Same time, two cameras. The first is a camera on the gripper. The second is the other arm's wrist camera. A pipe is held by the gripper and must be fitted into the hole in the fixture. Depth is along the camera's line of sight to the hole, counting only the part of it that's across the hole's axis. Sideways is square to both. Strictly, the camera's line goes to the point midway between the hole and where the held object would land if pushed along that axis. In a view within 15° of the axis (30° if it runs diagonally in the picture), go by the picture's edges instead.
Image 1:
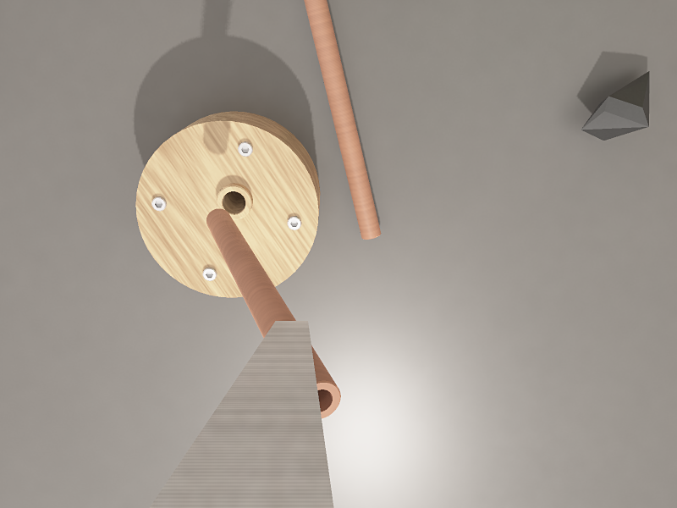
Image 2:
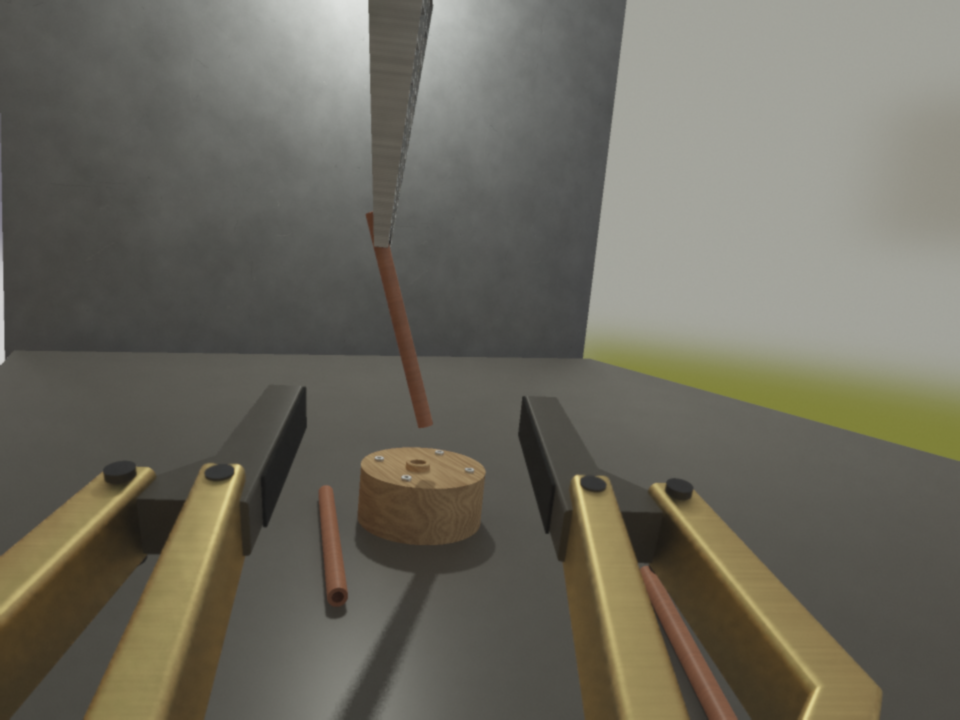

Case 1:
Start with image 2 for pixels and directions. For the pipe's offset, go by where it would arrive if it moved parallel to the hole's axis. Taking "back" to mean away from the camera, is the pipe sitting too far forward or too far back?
too far back
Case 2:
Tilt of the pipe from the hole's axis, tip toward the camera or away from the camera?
Toward
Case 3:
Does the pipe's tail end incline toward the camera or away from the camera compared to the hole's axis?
Away
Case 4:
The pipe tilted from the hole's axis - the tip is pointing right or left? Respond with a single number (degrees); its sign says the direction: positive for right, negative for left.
18
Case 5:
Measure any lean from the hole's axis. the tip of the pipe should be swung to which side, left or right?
left
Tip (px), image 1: (218, 220)
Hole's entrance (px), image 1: (233, 202)
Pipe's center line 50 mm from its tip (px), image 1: (254, 283)
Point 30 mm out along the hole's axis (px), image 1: (218, 228)
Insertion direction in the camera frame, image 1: [-0.01, -0.31, 0.95]
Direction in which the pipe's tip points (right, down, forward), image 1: [-0.32, -0.34, 0.89]
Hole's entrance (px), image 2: (418, 461)
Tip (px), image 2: (425, 425)
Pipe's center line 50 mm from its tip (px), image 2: (400, 323)
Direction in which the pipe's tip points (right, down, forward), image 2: [0.23, 0.97, 0.12]
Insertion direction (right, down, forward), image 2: [-0.10, 0.98, 0.15]
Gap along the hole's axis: 18 mm
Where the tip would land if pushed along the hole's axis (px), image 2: (422, 461)
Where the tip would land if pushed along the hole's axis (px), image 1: (227, 205)
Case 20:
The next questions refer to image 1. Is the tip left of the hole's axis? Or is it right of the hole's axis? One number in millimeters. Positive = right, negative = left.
-1
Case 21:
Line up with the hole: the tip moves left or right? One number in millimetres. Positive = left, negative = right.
-1
